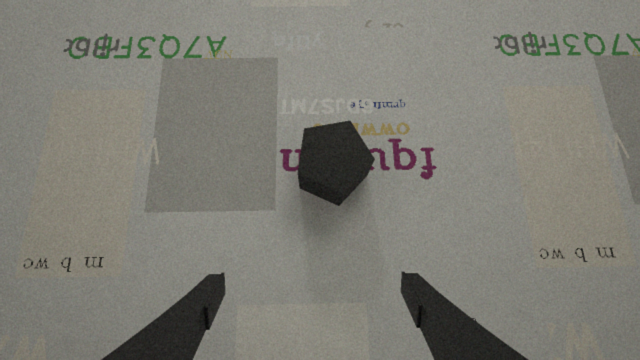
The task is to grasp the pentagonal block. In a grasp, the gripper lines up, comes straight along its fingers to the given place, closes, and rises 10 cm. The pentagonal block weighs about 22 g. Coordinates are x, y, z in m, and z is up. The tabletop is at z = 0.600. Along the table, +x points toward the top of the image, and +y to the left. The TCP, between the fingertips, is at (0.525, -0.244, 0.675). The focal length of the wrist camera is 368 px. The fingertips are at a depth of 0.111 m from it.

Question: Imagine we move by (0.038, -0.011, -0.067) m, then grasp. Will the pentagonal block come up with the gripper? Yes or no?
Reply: No
